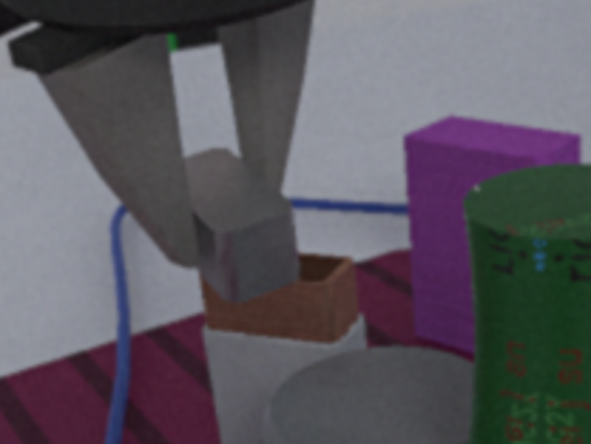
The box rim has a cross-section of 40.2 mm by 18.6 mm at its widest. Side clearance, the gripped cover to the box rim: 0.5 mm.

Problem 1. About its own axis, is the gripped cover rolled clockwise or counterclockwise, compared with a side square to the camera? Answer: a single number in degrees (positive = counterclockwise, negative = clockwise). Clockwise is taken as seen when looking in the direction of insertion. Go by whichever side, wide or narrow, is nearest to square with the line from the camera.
+21
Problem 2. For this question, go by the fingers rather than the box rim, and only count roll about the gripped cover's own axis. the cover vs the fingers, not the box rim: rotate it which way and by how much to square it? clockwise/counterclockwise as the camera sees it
counterclockwise, 23°
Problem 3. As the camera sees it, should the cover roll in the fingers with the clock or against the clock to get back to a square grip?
against the clock
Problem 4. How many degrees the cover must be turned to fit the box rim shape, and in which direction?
37° counterclockwise
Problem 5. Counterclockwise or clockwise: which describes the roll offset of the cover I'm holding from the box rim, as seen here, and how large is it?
Clockwise, 37°.
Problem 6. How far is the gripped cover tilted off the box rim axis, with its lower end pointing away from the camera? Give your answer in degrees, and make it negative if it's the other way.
+10
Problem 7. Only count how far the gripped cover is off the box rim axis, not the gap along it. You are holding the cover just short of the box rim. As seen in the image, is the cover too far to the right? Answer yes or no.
No
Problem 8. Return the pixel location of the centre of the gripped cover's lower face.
[232, 256]
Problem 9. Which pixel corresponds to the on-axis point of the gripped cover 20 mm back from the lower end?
[221, 190]
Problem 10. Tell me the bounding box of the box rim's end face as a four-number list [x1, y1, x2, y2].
[194, 246, 357, 285]
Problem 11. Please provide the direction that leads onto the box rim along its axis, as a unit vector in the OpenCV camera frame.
[0.10, 0.87, 0.48]
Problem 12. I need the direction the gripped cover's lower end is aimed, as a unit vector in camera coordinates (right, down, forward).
[0.09, 0.78, 0.62]
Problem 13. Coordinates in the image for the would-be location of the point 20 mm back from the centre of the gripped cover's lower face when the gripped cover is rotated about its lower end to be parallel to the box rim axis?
[221, 184]
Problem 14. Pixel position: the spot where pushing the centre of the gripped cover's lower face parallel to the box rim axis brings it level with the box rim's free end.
[234, 269]
